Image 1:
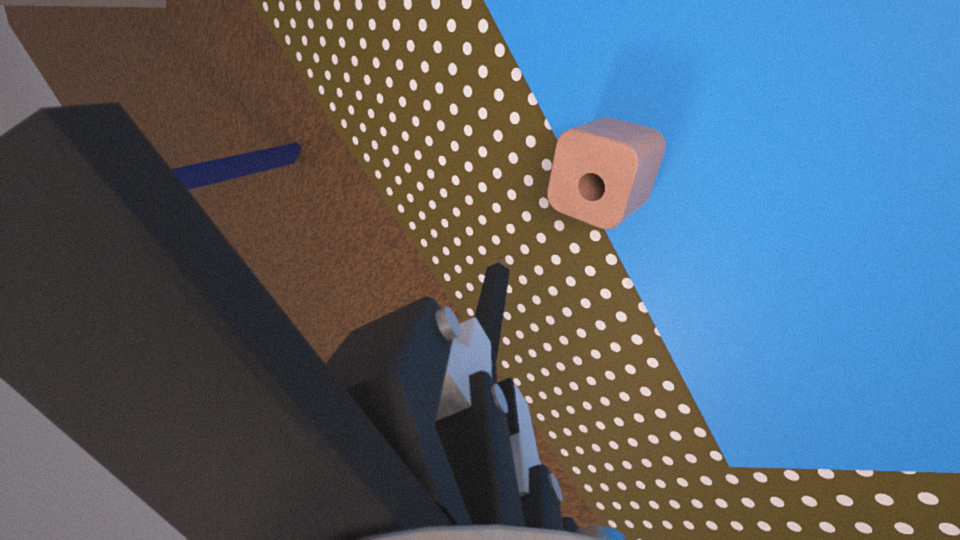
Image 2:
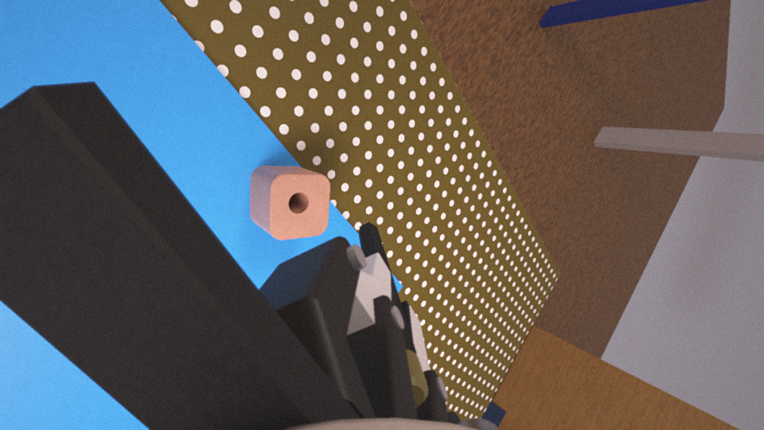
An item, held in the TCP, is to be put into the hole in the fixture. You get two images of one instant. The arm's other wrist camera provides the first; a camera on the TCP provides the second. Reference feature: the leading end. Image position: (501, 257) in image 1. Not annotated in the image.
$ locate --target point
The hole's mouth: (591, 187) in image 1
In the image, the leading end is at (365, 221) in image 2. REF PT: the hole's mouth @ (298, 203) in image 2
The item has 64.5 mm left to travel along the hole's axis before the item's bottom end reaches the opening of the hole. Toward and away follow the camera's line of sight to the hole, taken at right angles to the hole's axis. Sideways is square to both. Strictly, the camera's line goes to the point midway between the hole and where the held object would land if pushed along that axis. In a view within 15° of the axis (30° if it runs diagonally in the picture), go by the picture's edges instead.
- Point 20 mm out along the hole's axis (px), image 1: (568, 200)
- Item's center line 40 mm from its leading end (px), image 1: (487, 327)
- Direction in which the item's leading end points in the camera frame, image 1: [0.13, -0.46, 0.88]
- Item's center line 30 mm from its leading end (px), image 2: (372, 252)
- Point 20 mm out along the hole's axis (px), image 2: (315, 211)
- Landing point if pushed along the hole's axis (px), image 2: (298, 191)
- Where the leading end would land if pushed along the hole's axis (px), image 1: (589, 201)

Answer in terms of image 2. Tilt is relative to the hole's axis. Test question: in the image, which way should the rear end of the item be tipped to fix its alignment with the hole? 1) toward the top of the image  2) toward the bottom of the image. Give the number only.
1

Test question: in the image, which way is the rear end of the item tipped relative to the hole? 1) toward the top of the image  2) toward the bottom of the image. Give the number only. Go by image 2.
2

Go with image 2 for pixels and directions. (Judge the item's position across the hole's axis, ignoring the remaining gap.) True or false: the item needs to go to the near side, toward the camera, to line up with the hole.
False

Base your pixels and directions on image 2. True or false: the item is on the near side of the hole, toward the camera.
True

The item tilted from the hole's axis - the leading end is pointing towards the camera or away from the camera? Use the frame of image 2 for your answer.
Away

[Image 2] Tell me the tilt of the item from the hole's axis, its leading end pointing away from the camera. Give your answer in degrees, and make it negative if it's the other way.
+25

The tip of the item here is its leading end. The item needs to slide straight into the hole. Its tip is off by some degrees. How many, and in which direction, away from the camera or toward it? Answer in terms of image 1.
25 degrees, away from the camera.

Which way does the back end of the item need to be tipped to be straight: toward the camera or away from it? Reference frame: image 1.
The back end needs to be tipped away from the camera.
